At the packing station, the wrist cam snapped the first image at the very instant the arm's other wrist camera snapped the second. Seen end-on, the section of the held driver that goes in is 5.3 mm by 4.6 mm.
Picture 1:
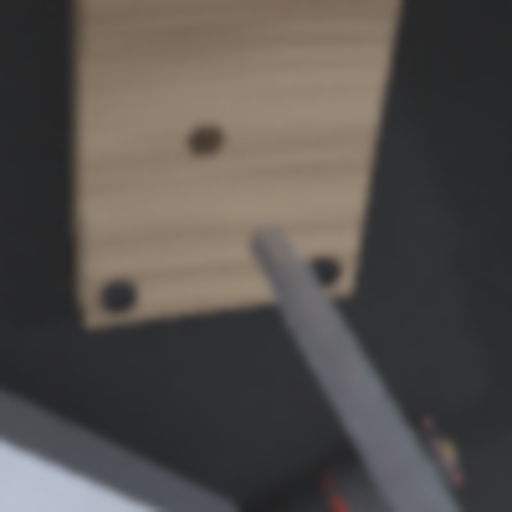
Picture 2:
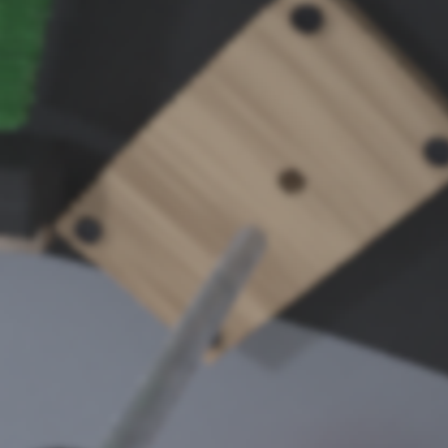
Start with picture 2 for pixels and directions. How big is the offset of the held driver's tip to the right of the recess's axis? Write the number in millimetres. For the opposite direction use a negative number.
-2.4
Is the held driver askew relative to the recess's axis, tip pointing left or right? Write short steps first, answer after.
Tip at (253, 237)
50 mm back along its center line: (155, 396)
If it were straight, that would be at (181, 403)
The difference has a component of 27.2 px left
At about 8.22 px/mm, that's 27.2 / 8.22 = 3.3 mm
Its tail end leans asin(3.3 / 50) = 4° that way, so its tip points right
So: Right
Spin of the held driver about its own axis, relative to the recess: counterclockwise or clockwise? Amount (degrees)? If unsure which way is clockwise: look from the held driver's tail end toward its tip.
Can't tell exactly from this view: probably between 5° clockwise and 34° counterclockwise. A closer look or another angle would help.
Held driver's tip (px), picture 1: (267, 240)
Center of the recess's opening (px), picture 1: (205, 141)
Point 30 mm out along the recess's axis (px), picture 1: (246, 242)
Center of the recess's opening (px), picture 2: (291, 182)
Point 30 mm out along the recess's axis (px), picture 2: (266, 247)
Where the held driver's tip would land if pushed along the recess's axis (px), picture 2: (281, 173)
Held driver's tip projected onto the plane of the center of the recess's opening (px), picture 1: (223, 138)
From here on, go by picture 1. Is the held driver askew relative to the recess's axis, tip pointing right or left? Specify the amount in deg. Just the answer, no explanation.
Left, 4°
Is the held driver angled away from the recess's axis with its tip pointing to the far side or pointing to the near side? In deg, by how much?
Far side, 1°
